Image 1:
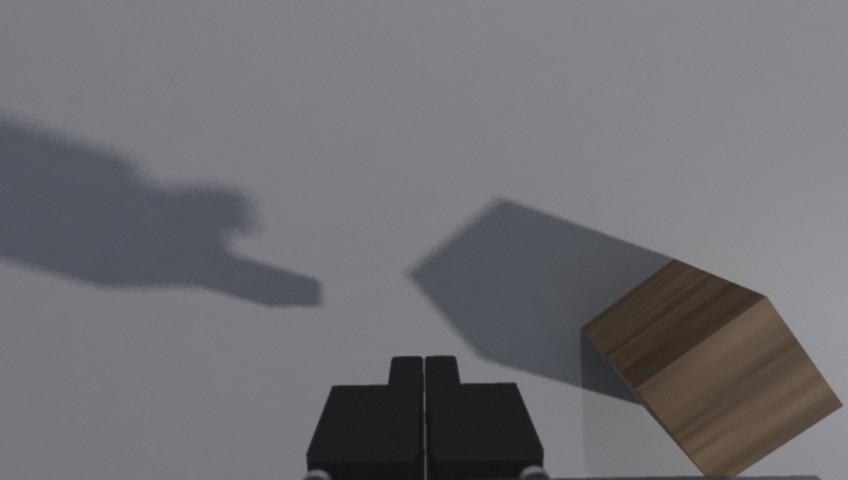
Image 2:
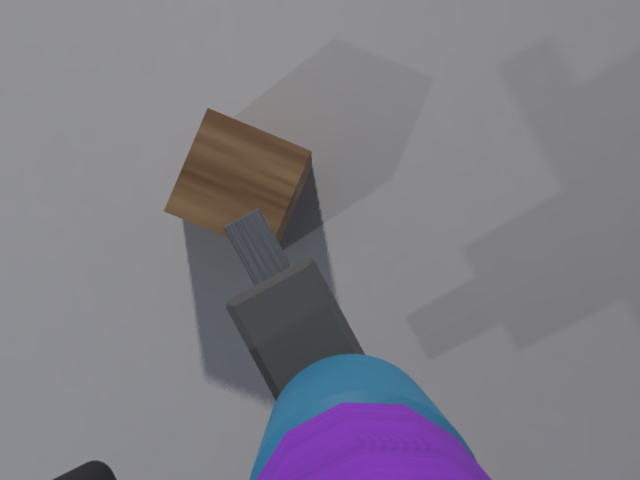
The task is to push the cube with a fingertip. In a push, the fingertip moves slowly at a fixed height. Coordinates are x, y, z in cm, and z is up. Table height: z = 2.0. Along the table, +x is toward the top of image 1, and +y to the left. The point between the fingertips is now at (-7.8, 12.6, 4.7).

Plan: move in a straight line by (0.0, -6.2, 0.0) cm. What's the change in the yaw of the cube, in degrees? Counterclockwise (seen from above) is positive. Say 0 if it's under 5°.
0

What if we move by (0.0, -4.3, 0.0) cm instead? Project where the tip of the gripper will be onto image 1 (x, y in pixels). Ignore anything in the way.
(574, 370)
